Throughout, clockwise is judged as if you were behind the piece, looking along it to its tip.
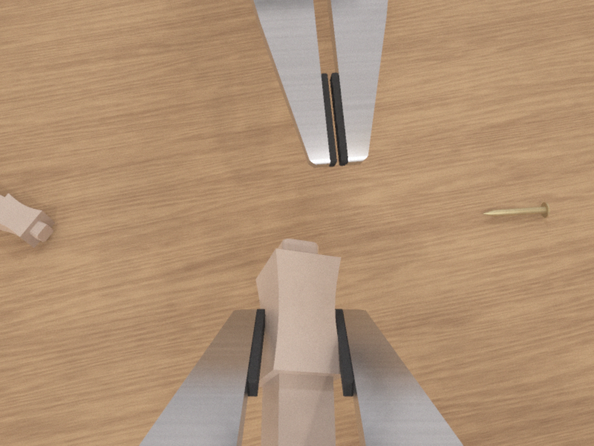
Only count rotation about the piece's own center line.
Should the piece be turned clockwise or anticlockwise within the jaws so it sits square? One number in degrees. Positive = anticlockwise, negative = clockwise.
+18
